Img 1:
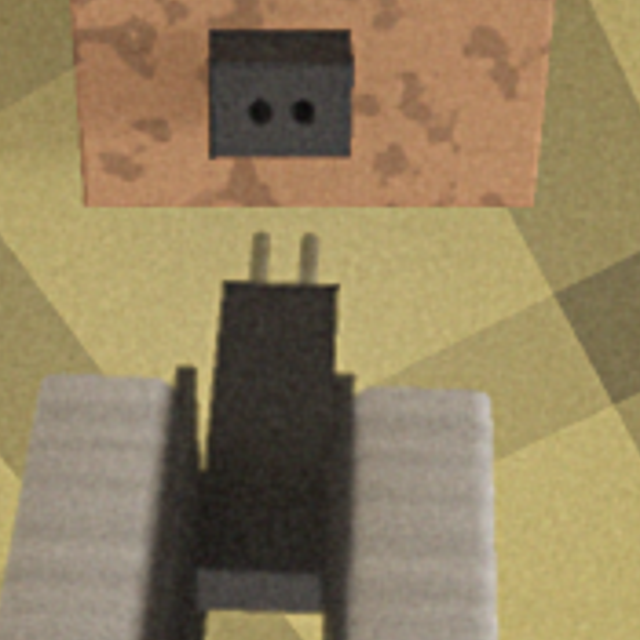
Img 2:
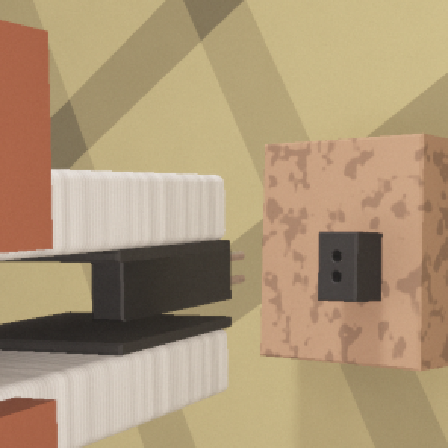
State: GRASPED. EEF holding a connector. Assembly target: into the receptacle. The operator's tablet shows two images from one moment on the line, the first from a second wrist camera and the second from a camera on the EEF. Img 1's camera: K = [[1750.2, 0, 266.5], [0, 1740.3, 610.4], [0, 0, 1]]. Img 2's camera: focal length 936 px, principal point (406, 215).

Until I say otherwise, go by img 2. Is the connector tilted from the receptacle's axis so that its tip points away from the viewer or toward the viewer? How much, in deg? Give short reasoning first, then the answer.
Tip at (240, 267)
30 mm back along its center line: (118, 285)
If it were straight, that would be at (71, 267)
The difference has a component of 40.1 px toward the viewer
At about 5.35 px/mm, that's 40.1 / 5.35 = 7.5 mm
Its tail end leans asin(7.5 / 30) = 14° that way, so its tip points away from the viewer
Answer: away, 14°
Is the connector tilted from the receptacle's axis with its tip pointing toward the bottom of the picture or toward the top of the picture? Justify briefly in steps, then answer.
Tip at (240, 267)
30 mm back along its center line: (118, 285)
If it were straight, that would be at (71, 267)
The difference has a component of 18.2 px toward the bottom of the picture
At about 8.25 px/mm, that's 18.2 / 8.25 = 2.2 mm
Its tail end leans asin(2.2 / 30) = 4° that way, so its tip points toward the top of the picture
Answer: up
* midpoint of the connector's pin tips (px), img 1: (285, 239)
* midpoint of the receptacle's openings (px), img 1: (280, 112)
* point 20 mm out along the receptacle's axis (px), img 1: (285, 219)
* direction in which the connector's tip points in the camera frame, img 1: [0.06, -0.79, 0.61]
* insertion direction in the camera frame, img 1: [-0.01, -0.62, 0.79]
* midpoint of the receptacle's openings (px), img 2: (336, 266)
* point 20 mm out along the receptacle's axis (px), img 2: (256, 266)
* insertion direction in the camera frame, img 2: [0.55, 0.04, 0.83]
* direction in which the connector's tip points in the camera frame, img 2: [0.32, -0.02, 0.95]
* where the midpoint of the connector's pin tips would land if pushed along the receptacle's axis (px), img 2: (336, 266)
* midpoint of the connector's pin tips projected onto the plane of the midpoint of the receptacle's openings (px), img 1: (279, 112)
